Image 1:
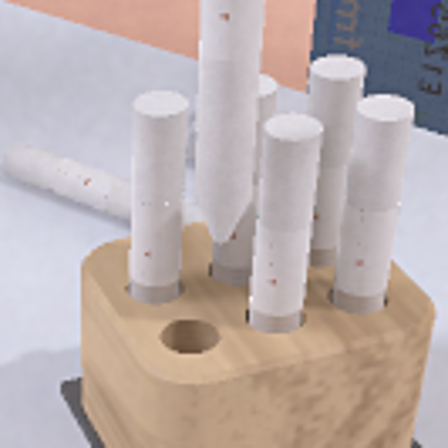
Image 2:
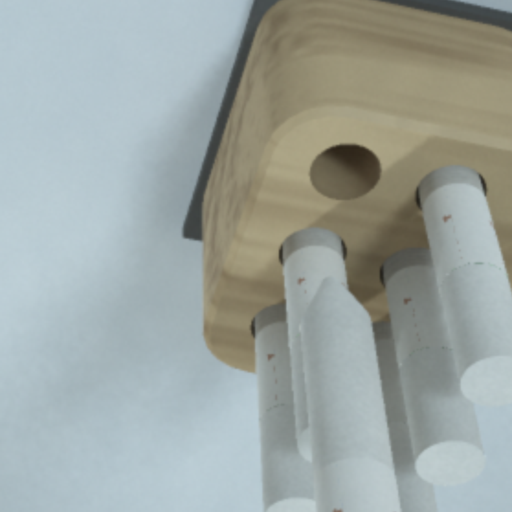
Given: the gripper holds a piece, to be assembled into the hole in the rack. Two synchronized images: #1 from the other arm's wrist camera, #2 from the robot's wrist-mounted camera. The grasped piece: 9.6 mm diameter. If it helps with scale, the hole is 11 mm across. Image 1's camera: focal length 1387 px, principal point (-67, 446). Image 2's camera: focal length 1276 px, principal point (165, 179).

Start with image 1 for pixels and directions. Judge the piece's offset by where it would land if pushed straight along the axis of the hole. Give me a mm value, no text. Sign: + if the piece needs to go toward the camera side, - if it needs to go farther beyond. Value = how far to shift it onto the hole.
-1
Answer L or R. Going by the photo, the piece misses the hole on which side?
R
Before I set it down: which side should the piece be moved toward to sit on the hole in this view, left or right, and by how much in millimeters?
Left, 4 millimeters
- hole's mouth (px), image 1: (190, 336)
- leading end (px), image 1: (220, 239)
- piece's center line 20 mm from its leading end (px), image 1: (225, 136)
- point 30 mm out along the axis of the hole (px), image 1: (197, 195)
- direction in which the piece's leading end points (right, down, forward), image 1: [0.09, 0.75, 0.65]
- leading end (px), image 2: (330, 282)
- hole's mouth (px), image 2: (345, 172)
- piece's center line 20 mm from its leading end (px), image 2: (343, 387)
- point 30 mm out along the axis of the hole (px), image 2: (365, 308)
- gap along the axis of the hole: 22 mm
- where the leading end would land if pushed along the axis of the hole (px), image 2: (318, 185)
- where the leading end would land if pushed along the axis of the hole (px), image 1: (214, 342)
